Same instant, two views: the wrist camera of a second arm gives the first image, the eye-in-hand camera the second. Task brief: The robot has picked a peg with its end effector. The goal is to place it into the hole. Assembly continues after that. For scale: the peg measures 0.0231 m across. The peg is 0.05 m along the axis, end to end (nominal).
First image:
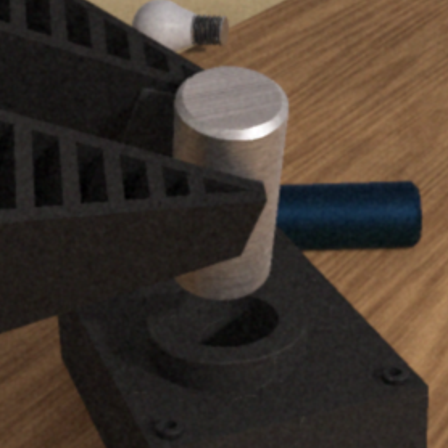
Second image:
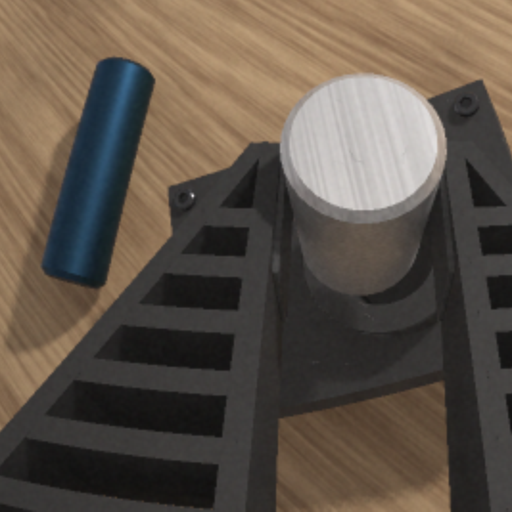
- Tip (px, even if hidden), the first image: [219, 266]
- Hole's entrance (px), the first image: [226, 319]
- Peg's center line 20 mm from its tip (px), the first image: [224, 203]
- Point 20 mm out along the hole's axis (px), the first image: [223, 242]
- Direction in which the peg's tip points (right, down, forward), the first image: [-0.06, 0.74, 0.67]
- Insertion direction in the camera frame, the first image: [0.03, 0.92, 0.40]
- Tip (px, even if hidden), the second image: [359, 241]
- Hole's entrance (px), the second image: [381, 250]
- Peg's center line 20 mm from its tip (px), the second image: [360, 210]
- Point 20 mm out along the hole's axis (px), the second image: [350, 228]
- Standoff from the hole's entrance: 14 mm
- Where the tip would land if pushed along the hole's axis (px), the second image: [380, 255]
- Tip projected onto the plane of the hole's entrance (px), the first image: [221, 319]
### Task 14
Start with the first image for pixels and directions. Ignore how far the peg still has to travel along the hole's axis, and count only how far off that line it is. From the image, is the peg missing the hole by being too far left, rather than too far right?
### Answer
Yes
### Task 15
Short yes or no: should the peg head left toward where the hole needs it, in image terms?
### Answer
No
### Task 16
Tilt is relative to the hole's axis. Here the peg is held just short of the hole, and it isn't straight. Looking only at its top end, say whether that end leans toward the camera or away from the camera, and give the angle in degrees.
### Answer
Toward the camera, 19.0°
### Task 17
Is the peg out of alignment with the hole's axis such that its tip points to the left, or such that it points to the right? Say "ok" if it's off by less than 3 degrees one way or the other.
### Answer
Left
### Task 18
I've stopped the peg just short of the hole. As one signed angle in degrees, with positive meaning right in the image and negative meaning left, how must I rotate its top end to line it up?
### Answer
-4.6°
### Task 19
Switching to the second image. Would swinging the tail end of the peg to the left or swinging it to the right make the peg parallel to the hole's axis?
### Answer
Left
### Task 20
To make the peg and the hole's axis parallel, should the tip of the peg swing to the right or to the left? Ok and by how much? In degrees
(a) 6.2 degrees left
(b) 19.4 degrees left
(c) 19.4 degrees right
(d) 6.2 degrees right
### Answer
c
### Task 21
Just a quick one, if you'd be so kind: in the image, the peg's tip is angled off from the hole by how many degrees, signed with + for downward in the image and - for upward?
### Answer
+2.4°
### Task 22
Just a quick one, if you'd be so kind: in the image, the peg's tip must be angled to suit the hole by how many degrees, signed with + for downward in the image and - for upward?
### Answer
-2.4°
